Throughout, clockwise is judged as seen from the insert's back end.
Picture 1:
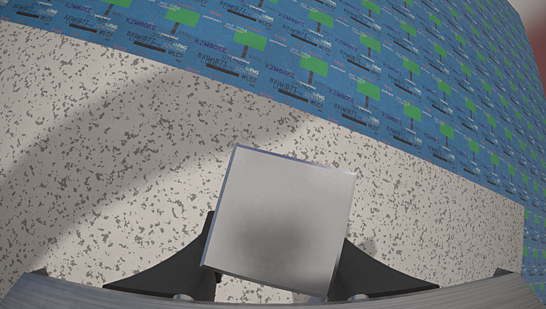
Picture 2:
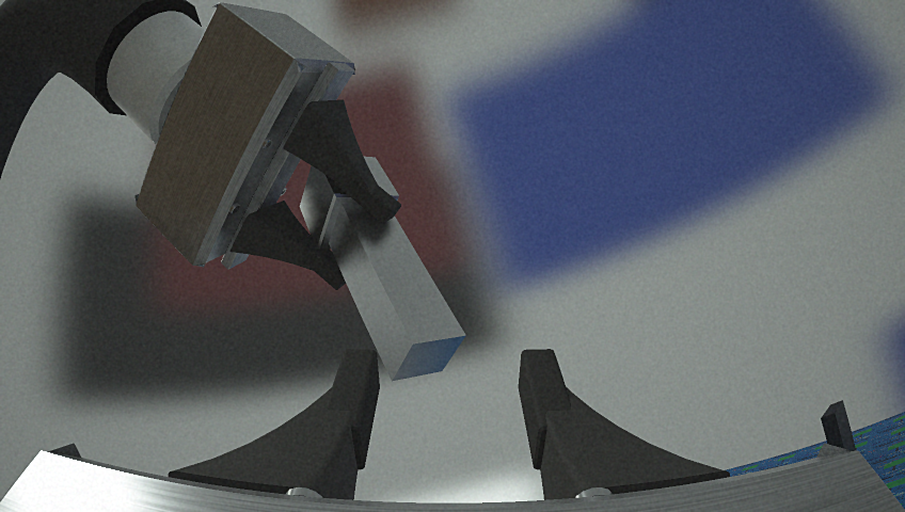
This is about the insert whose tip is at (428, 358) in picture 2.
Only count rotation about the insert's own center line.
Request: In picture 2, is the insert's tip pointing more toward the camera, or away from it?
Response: Toward
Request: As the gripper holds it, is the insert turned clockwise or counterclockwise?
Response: Clockwise
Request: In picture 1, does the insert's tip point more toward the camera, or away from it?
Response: Away
